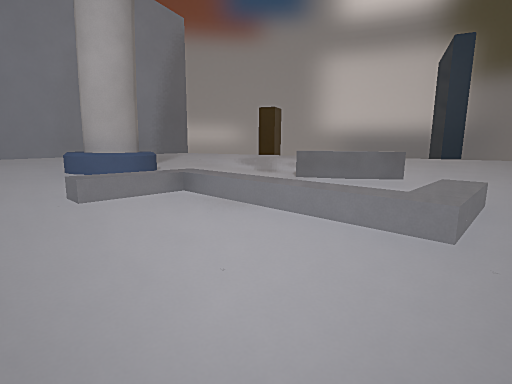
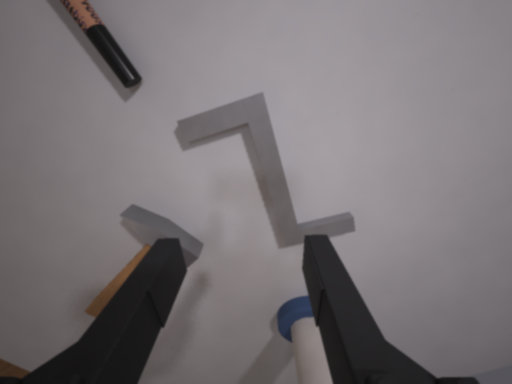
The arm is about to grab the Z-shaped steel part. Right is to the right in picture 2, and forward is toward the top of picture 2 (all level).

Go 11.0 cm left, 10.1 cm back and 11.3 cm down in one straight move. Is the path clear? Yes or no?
No
